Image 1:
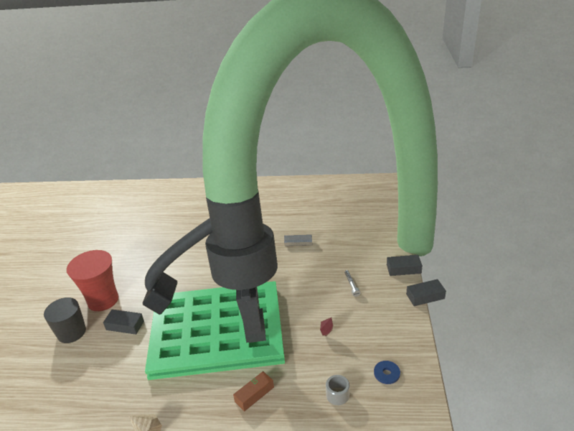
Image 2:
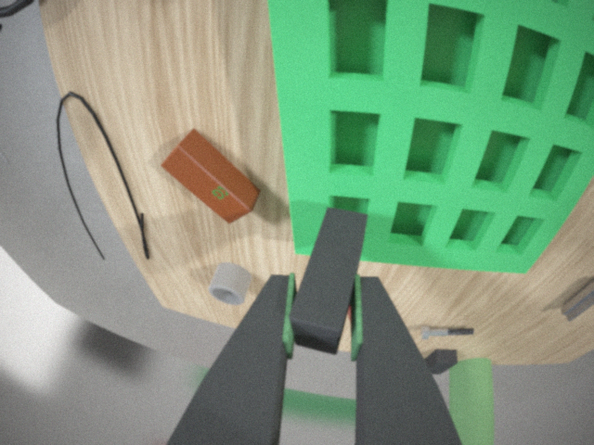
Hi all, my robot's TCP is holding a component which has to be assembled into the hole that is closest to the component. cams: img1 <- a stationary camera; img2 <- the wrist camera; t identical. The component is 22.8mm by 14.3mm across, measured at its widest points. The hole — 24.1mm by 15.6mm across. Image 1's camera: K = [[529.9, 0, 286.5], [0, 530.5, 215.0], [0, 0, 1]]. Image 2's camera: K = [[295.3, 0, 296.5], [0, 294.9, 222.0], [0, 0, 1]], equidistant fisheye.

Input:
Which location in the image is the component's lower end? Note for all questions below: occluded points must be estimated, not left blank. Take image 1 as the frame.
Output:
(255, 336)
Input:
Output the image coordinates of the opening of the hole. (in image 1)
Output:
(258, 341)
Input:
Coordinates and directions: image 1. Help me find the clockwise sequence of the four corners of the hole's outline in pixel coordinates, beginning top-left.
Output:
(248, 337), (268, 334), (269, 345), (248, 347)
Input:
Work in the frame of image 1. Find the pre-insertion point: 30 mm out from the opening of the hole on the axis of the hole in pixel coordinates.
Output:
(256, 323)
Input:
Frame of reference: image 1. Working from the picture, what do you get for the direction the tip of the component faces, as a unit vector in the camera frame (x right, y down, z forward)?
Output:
[0.04, 0.73, 0.68]
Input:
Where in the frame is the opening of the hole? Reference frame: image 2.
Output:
(347, 219)
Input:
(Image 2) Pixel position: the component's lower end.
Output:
(346, 230)
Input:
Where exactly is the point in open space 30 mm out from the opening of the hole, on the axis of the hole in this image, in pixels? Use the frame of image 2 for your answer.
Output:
(340, 284)
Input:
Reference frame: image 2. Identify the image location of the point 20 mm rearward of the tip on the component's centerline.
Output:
(333, 275)
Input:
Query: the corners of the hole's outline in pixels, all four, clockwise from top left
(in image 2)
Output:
(328, 195), (370, 198), (364, 240), (327, 237)
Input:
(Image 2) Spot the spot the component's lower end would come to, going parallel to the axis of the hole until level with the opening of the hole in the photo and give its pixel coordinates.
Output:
(347, 214)
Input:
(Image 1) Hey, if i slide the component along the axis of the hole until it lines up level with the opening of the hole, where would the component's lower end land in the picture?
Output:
(256, 341)
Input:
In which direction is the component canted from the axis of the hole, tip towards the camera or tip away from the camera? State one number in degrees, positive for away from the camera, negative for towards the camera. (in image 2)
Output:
-1
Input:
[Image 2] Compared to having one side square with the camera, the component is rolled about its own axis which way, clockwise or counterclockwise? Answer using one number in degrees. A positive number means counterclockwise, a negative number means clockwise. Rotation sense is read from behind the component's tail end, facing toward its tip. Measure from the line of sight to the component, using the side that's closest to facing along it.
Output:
+6
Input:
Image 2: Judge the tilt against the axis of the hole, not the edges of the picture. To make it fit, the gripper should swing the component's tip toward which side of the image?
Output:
Left
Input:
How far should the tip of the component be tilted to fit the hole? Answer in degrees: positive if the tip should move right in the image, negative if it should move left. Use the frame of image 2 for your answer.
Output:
-7°
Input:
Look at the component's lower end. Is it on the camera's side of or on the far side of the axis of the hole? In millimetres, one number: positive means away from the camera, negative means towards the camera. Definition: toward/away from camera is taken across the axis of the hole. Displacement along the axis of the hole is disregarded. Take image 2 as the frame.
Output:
-2.6
